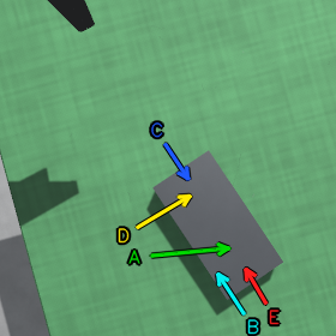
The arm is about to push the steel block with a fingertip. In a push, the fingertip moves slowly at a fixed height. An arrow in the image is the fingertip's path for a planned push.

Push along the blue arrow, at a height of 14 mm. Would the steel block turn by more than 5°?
No

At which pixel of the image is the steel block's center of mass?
(217, 222)

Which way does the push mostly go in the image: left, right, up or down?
down

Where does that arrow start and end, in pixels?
From (165, 144) to (188, 178)
